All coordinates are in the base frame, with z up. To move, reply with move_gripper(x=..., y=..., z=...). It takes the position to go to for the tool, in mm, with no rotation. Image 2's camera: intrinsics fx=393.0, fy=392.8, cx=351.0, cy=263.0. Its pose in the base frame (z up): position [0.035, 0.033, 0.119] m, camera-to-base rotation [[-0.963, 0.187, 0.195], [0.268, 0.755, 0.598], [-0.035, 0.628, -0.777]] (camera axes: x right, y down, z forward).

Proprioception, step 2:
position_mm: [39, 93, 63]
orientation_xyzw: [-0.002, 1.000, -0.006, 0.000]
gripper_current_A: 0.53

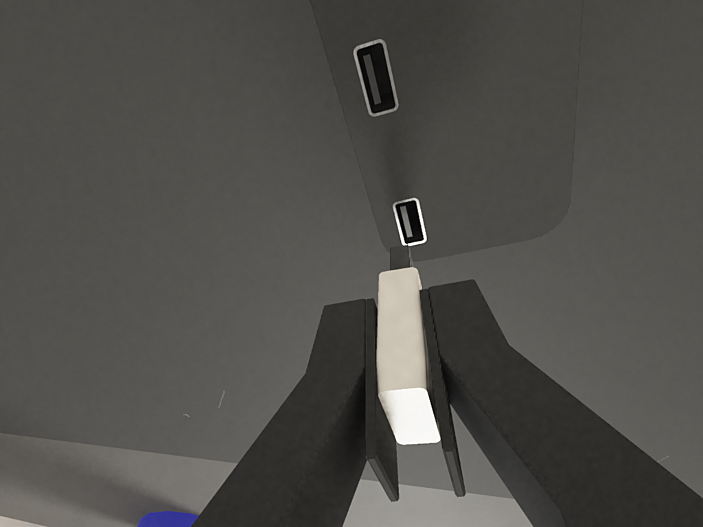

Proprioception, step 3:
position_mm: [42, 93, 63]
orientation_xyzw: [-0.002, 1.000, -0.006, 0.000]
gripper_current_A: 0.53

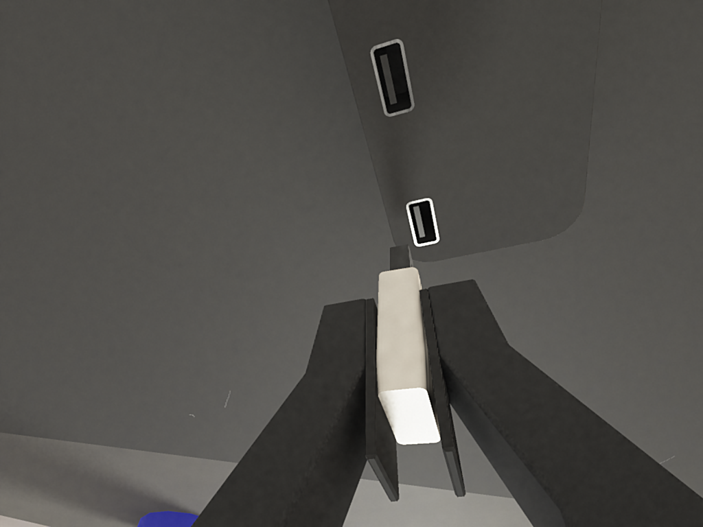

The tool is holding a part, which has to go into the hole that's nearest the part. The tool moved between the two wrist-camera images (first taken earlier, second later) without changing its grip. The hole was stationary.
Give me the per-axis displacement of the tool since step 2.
[3, 0, 0]

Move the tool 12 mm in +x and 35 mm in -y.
move_gripper(x=54, y=58, z=63)

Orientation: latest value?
[-0.002, 1.000, -0.006, 0.000]
